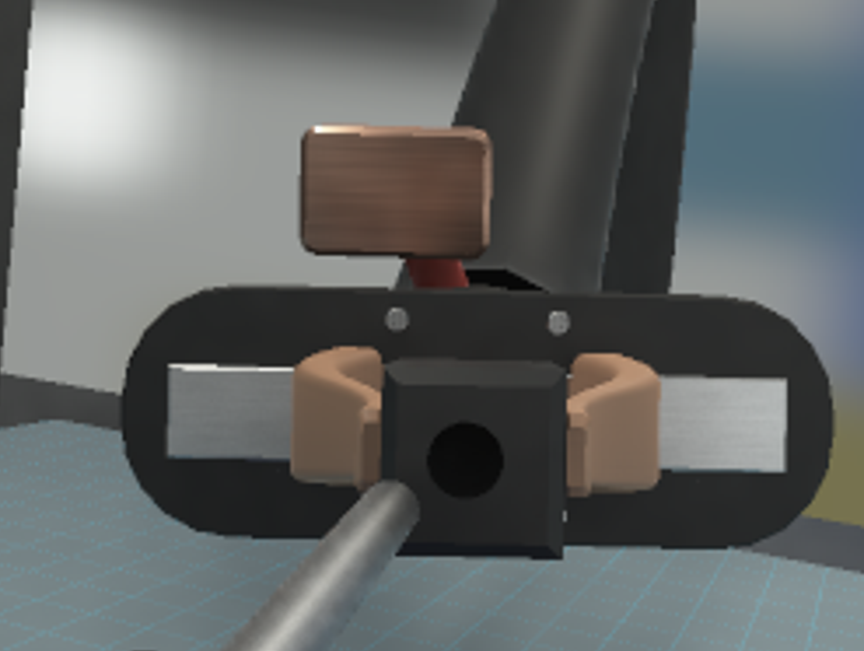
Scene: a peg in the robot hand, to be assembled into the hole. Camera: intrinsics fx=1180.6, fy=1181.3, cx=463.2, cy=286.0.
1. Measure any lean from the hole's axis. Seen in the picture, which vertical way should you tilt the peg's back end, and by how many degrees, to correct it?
Up, 6°

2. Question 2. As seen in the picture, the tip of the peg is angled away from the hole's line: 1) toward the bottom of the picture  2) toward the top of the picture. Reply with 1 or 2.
2

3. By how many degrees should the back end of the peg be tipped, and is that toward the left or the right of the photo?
7°, toward the right.

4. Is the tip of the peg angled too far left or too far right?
Too far right

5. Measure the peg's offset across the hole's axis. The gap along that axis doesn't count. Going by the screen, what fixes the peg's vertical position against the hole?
Bring it higher

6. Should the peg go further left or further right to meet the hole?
right
